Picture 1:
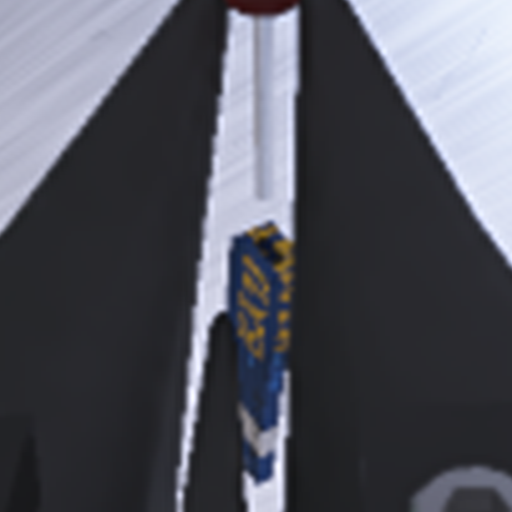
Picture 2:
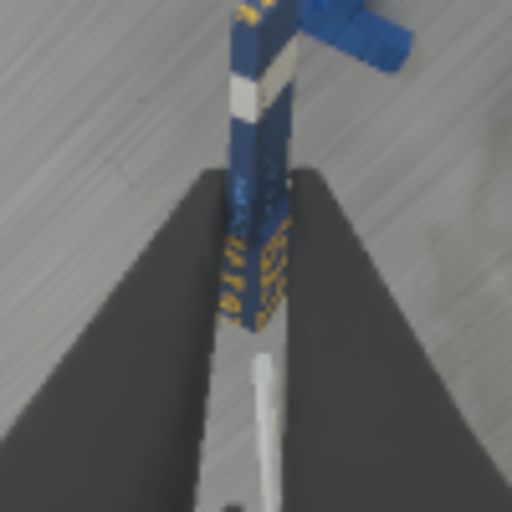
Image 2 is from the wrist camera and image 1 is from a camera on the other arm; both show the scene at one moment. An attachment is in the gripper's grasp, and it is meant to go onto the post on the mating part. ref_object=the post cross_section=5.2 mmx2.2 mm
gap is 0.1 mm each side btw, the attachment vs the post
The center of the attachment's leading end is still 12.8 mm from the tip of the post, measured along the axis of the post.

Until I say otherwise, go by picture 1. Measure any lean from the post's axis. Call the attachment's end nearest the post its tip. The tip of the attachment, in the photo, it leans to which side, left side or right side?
right
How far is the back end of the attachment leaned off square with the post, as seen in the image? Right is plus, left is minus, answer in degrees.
-4°
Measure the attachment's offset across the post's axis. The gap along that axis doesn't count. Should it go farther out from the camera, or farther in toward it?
Farther out from the camera, 1.2 mm.
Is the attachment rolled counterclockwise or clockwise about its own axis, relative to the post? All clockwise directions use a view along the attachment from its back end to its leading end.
clockwise
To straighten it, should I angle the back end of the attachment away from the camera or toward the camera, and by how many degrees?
Away from the camera, 10 degrees
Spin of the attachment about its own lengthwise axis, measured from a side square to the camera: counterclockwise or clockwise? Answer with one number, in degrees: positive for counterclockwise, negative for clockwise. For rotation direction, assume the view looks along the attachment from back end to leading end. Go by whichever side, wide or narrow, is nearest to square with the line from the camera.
-35
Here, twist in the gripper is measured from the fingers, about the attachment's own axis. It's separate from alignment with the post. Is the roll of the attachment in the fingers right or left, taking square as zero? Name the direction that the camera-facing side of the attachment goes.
right
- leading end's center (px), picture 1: [269, 250]
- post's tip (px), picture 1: [264, 184]
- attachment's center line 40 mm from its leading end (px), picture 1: [251, 440]
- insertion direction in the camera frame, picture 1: [0.04, -0.73, -0.68]
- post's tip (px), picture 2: [263, 367]
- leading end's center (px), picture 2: [253, 296]
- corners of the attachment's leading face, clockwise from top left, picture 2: [248, 257], [298, 278], [259, 336], [208, 314]
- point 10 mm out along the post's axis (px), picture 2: [259, 306]
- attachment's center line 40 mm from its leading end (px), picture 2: [265, 33]
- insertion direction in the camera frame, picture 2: [0.00, 0.83, 0.56]
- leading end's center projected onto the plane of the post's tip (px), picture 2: [259, 375]
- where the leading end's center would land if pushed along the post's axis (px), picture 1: [269, 192]
